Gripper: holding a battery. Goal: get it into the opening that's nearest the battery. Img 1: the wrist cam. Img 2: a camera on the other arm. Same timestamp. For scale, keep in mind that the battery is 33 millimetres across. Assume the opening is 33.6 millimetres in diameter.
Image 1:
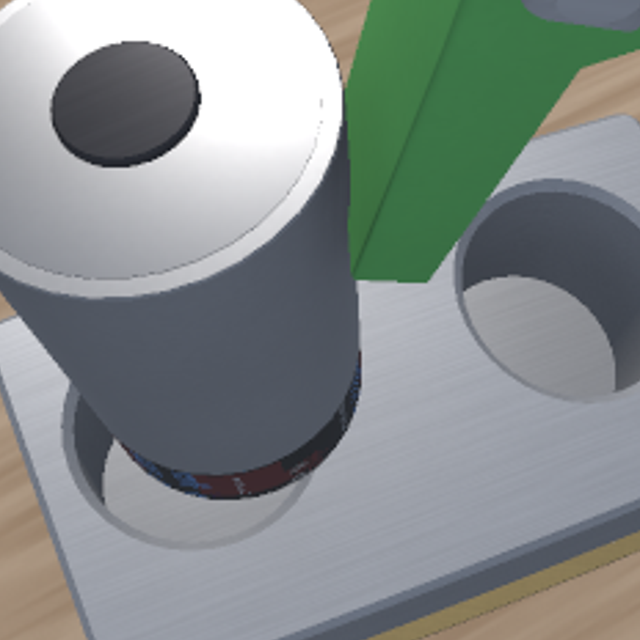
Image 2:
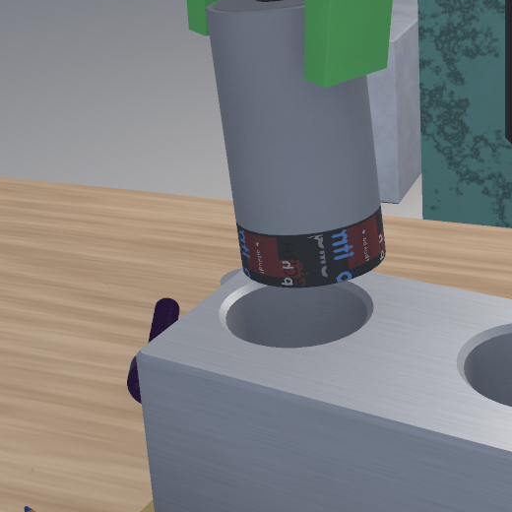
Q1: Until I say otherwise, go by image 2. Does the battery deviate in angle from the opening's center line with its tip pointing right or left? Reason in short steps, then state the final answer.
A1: Tip at (314, 260)
50 mm back along its center line: (287, 46)
If it were straight, that would be at (301, 49)
The difference has a component of 14.2 px left
At about 4.63 px/mm, that's 14.2 / 4.63 = 3.1 mm
Its top leans asin(3.1 / 50) = 4° that way, so its tip points right
=> right
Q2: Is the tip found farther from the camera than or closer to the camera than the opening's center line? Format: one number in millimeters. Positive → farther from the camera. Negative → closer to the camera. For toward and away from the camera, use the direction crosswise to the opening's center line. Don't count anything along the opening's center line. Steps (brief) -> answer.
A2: Image 2: tip at (314, 260), opening at (295, 308)
Image 1: tip at (230, 374), opening at (192, 421)
Let g be the gap along the axis, d the offset away from image 2's camera, and s the offset to the right in image 2
s ≈ 4.9 mm
In image 2 it looks 10.7 mm out along the axis: 0.88 g + 0.47 d = 10.7
In image 1 it looks 5.9 mm across the axis (right is positive): -0.66 d + 0.75 s = 5.9
Solving: g = 14.0 mm, d = -3.4 mm
=> -3.4
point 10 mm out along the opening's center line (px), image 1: (187, 398)
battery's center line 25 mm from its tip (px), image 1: (200, 294)
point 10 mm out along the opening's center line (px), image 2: (293, 270)
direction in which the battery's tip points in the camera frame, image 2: [0.13, 0.96, 0.26]
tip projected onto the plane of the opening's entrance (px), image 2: (317, 314)
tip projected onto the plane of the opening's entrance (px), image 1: (232, 409)
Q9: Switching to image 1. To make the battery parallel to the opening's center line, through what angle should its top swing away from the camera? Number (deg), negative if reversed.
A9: -1
